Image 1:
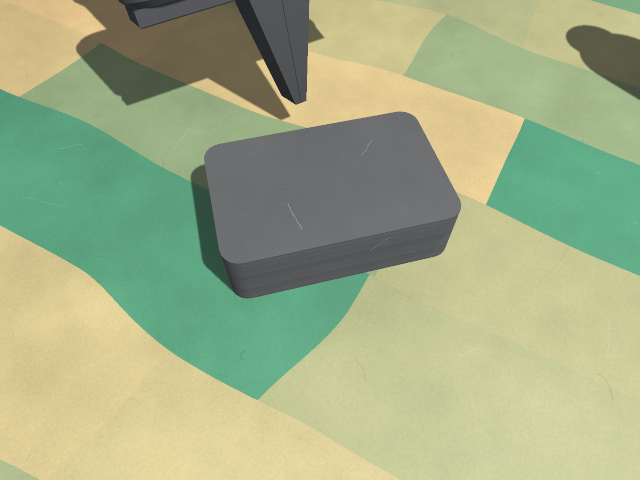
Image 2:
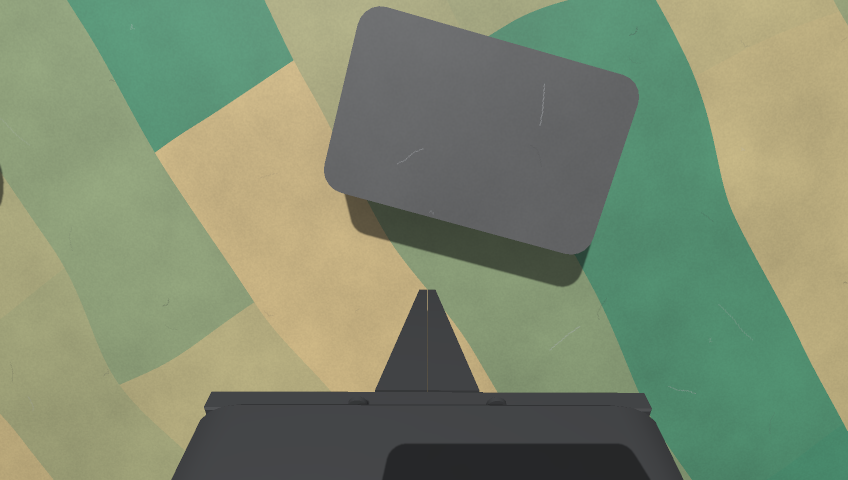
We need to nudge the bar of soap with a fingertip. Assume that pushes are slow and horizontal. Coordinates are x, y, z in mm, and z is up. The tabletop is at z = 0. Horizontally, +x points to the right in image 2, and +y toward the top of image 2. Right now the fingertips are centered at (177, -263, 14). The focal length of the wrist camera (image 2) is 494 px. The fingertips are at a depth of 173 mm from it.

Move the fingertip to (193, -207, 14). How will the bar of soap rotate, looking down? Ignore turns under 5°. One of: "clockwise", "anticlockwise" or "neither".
neither

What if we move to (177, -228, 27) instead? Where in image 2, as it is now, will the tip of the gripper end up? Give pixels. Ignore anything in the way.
(427, 213)

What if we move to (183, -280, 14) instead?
(442, 354)

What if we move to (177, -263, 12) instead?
(427, 305)
